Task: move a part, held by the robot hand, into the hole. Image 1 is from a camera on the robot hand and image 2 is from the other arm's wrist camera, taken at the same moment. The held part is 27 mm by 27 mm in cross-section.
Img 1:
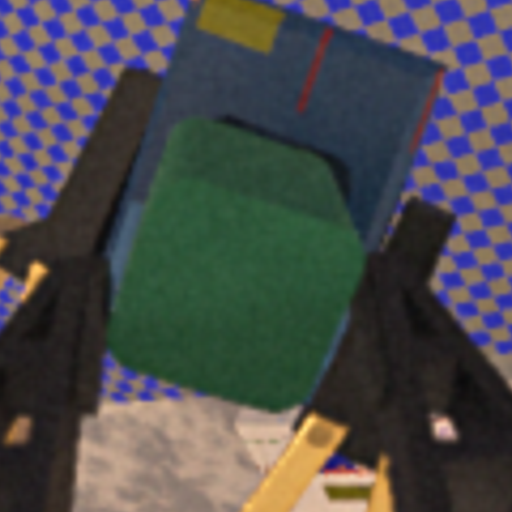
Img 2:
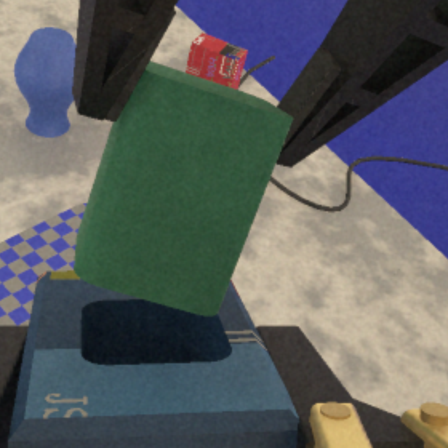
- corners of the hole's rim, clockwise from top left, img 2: (81, 300), (211, 297), (237, 361), (80, 366)

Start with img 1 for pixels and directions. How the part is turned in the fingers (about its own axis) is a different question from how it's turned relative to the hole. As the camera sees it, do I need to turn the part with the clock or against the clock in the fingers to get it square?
against

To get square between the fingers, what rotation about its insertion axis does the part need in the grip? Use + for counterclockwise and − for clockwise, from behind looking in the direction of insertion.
20°
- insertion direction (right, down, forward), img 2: [-0.01, 0.96, 0.29]
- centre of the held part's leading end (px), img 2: (143, 271)
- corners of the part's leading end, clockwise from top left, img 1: (178, 108), (340, 163), (282, 312), (124, 261)
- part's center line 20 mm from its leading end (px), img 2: (178, 173)

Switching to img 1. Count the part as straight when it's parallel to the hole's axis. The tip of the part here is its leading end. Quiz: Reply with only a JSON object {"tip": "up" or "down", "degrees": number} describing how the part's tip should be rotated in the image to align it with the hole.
{"tip": "down", "degrees": 6}

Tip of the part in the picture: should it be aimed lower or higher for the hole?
lower
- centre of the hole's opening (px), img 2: (152, 328)
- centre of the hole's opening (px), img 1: (258, 210)
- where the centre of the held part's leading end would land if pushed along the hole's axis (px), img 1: (250, 201)

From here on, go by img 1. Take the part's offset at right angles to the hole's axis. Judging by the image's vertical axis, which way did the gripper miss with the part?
Up
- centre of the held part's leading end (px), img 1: (231, 214)

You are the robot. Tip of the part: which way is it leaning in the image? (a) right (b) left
b
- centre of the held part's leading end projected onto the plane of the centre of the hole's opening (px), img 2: (143, 326)
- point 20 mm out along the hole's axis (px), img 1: (223, 234)
